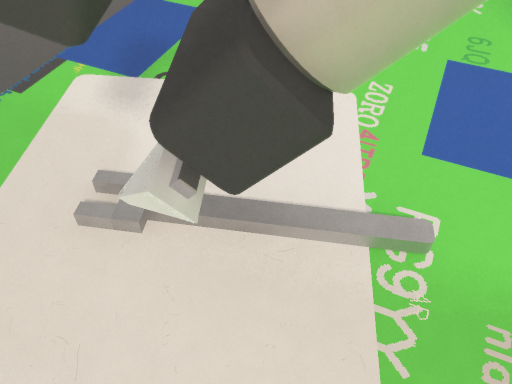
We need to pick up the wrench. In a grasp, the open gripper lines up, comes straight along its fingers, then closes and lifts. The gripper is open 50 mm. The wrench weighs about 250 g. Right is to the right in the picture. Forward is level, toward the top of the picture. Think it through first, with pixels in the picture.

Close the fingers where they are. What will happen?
Open fingertips: [126, 192] and [152, 124]
Their height above the table: 41 mm
Way in: clear.
Between the pads: nothing. They close 42 mm short of it.
Answer: The fingers miss it, and close on air.
